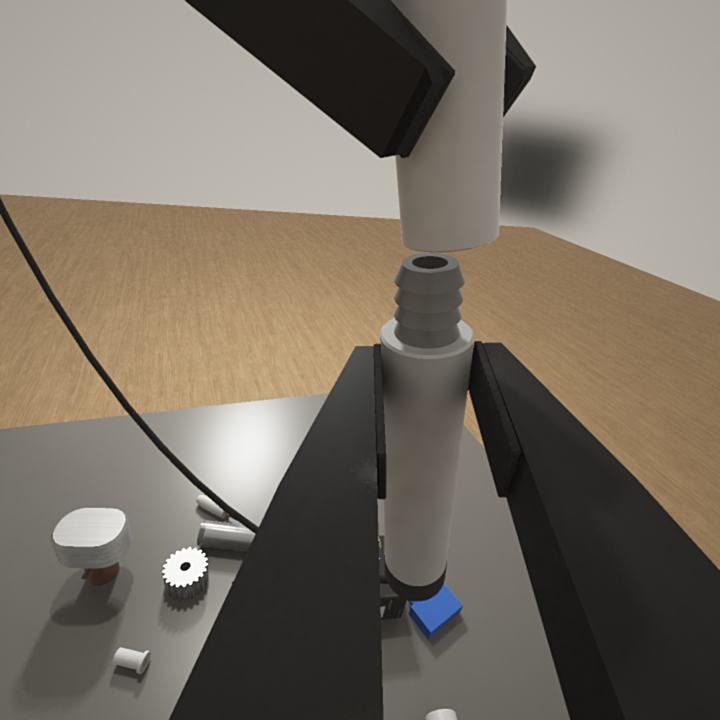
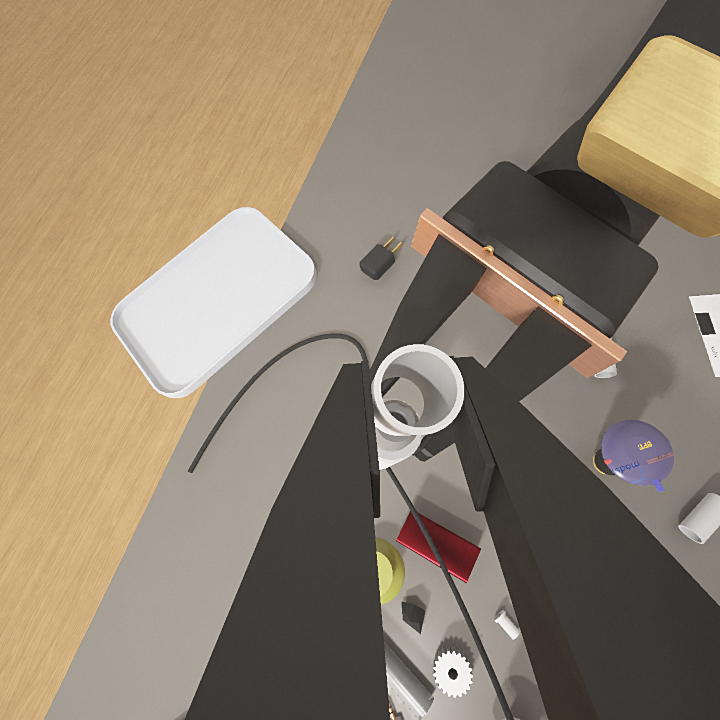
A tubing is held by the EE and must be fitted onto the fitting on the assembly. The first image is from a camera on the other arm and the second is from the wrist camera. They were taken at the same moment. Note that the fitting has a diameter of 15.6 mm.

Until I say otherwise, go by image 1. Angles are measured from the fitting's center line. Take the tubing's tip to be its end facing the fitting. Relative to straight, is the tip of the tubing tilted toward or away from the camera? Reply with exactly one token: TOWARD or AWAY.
TOWARD
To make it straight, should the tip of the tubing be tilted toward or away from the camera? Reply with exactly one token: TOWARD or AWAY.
AWAY
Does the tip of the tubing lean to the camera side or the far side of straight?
It leans to the camera side, by 3°.
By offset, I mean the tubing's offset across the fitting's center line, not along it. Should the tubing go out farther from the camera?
Yes
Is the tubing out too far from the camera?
No
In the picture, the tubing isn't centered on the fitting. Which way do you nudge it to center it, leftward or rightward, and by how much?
Leftward, 4 mm
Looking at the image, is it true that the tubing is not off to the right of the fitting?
No
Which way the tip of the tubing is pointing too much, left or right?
It points too much to the right.
